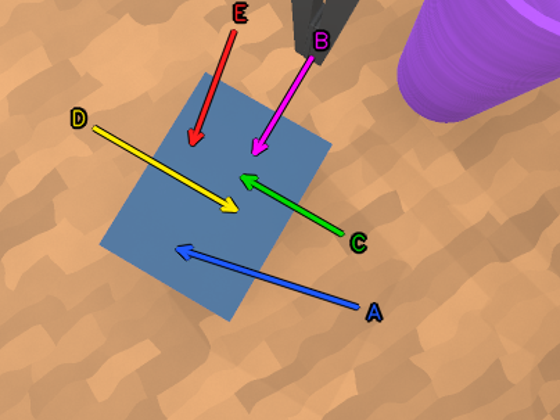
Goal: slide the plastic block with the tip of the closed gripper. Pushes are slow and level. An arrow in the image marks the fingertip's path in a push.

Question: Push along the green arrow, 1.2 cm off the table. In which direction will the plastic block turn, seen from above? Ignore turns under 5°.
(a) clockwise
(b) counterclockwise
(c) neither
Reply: b
